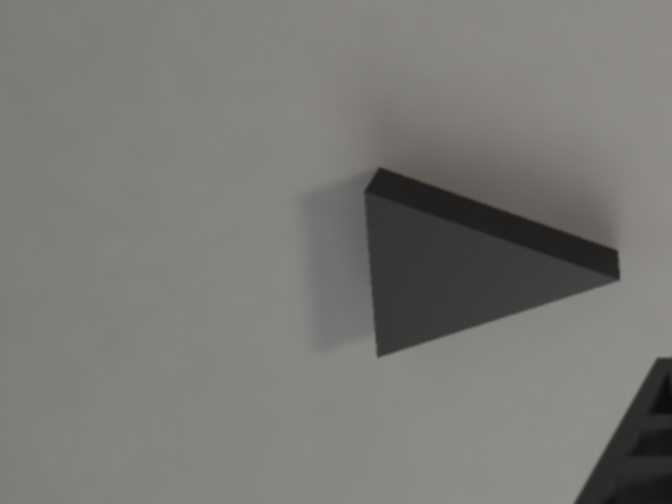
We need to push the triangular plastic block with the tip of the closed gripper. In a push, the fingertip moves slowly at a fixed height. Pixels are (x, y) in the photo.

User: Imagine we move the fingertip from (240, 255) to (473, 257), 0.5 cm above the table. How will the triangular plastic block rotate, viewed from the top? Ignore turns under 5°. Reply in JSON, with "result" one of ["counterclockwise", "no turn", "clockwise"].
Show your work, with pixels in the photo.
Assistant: In the photo, it goes mostly right.
The center of mass is at (458, 263). Projected to the push's height, it's at (460, 257).
The push's line passes through the center of mass.
Pushing right, through the center of mass, slides it with almost no turn.
Answer: {"result": "no turn"}
